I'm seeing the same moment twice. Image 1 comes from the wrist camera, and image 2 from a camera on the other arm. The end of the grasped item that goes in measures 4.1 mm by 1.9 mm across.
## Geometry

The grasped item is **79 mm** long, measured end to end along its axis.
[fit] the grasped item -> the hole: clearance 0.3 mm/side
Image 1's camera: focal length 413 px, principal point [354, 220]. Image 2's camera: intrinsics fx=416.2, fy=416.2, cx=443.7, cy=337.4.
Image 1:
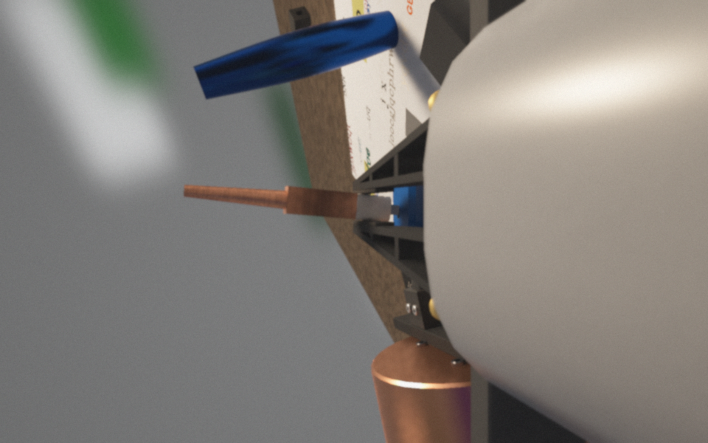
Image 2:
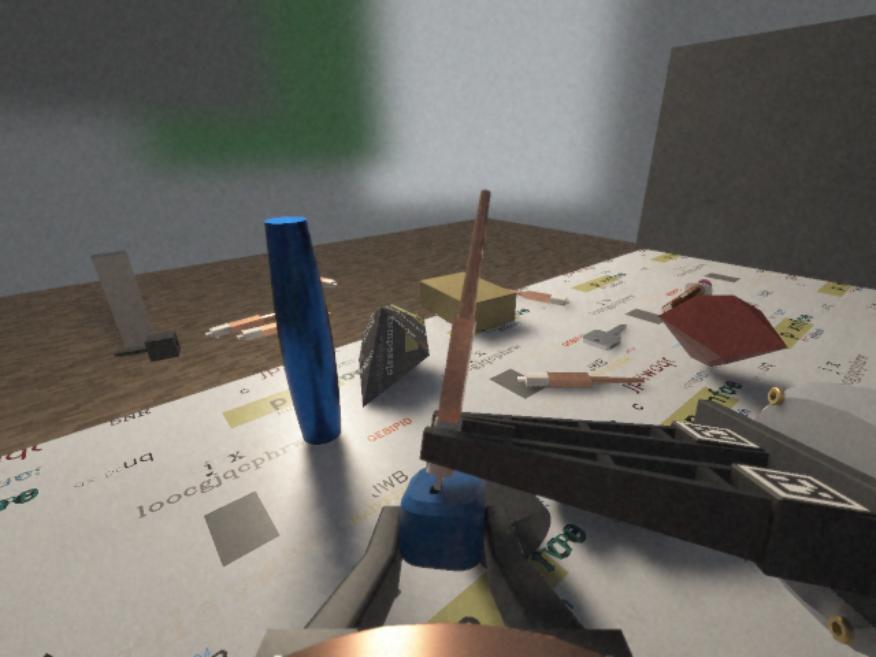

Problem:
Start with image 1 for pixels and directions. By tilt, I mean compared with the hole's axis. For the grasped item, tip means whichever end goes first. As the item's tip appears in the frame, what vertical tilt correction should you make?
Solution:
Tip tilted up
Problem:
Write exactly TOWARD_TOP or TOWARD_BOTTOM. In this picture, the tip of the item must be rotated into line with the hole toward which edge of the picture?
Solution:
TOWARD_TOP
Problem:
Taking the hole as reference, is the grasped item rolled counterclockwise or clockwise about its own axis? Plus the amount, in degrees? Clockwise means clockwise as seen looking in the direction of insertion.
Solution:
0°
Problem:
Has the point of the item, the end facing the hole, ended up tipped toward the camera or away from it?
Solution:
Away from it
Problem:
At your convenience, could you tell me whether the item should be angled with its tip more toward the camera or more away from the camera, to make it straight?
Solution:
Toward
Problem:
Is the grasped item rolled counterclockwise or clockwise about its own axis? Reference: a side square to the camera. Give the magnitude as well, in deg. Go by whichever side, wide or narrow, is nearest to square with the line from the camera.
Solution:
Hard to tell from this view: somewhere between 38° clockwise and 8° counterclockwise. A closer look or another angle would help.
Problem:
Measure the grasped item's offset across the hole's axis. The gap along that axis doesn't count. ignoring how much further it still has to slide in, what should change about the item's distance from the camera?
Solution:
make it farther
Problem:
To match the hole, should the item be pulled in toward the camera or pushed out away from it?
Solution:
Pushed out
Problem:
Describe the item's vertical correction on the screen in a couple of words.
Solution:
Move it down
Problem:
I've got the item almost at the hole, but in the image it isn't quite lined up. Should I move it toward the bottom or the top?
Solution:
bottom
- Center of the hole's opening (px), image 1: [398, 212]
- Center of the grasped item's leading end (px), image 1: [397, 210]
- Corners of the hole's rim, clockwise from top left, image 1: [397, 206], [399, 206], [399, 218], [397, 218]
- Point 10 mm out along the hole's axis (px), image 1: [374, 212]
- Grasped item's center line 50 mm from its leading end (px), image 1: [272, 198]
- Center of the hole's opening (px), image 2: [434, 489]
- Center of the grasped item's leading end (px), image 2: [438, 487]
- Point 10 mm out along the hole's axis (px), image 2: [435, 453]
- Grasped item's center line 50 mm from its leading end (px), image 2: [468, 301]
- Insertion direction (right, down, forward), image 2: [-0.02, 0.99, 0.10]
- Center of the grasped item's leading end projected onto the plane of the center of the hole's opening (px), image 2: [438, 488]
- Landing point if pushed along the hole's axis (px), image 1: [398, 210]
